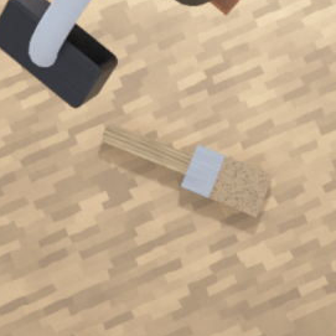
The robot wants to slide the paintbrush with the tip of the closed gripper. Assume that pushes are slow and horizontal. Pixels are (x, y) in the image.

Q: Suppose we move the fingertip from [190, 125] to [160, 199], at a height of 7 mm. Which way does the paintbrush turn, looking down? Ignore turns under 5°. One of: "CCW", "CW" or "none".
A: CCW

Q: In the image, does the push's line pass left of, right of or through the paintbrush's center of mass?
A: Left of it

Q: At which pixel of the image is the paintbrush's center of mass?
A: [195, 168]

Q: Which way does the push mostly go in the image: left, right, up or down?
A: down
